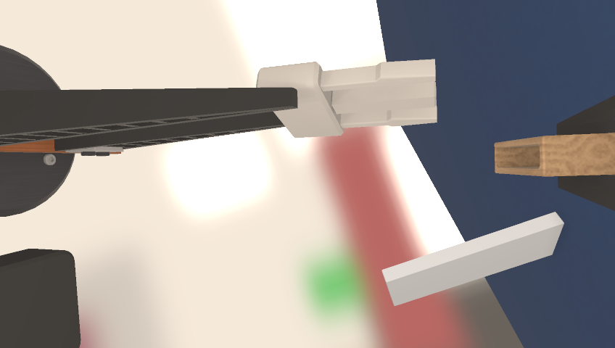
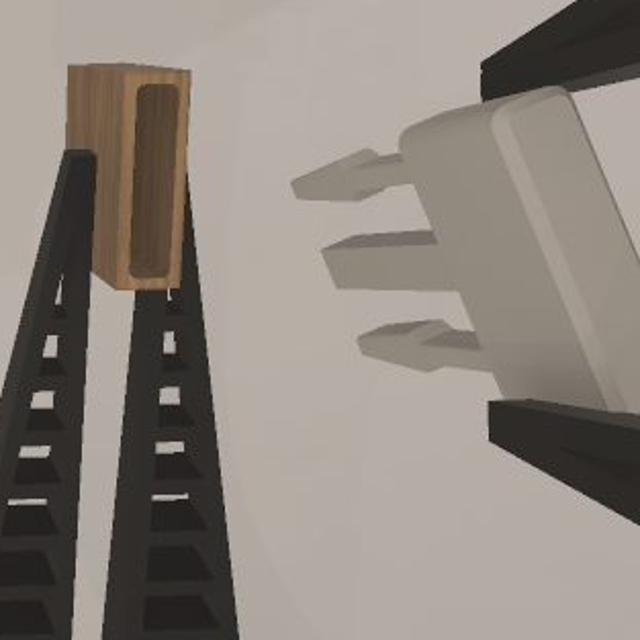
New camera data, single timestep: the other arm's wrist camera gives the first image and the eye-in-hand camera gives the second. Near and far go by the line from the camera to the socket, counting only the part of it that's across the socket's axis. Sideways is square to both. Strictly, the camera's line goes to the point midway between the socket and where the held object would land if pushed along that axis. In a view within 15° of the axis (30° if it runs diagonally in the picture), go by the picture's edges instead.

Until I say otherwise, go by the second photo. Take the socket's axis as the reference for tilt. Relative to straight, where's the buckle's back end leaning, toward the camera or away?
It's leaning toward the camera.

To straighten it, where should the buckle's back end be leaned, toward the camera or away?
It should be leaned away from the camera.

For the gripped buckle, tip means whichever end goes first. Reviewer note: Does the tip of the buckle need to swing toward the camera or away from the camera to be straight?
The tip needs to swing 5° toward the camera.

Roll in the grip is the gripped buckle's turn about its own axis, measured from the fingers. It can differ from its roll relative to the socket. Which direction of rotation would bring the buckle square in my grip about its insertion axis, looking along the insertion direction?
Clockwise

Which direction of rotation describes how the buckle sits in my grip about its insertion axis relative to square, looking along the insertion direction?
Counterclockwise

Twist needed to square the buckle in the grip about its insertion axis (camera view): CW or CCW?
CW

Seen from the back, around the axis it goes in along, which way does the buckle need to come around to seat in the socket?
Clockwise

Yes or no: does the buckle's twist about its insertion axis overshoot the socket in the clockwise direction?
No

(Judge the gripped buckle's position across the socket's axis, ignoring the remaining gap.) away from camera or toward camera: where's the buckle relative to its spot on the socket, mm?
away from camera, 19.5 mm

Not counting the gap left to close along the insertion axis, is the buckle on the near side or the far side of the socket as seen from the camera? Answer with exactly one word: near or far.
far

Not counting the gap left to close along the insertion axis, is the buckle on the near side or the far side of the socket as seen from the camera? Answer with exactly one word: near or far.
far

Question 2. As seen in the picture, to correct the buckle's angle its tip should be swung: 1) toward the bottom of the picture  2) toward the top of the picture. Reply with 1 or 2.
2

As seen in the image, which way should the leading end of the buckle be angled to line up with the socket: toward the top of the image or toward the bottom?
top

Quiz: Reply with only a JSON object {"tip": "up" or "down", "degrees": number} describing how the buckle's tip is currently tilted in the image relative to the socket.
{"tip": "down", "degrees": 12}
